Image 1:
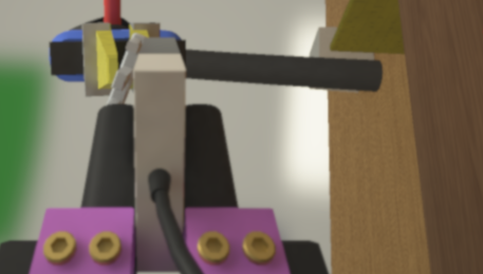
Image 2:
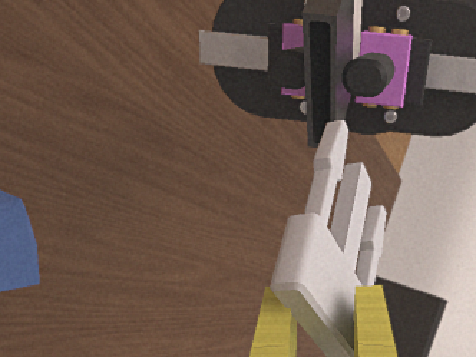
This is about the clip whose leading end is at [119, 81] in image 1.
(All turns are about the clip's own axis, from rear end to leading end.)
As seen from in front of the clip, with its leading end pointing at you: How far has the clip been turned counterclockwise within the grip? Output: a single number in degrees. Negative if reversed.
-22
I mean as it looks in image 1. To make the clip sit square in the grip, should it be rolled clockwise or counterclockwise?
Counterclockwise
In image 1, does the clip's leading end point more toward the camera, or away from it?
Toward
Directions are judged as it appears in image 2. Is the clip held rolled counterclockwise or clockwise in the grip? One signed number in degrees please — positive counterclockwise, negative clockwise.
22
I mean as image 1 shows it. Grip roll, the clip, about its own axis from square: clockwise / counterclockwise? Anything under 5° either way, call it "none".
Clockwise
